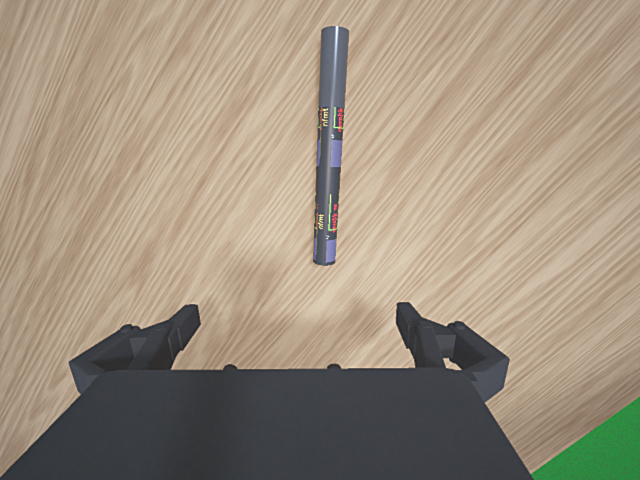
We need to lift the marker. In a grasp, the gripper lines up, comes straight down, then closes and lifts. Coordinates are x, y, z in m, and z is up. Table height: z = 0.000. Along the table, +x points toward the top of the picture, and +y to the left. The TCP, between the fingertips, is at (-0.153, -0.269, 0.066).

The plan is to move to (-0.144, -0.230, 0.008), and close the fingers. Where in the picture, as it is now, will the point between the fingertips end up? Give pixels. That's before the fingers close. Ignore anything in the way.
(248, 258)

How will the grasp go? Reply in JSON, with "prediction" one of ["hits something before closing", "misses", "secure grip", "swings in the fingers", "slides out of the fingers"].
{"prediction": "hits something before closing"}
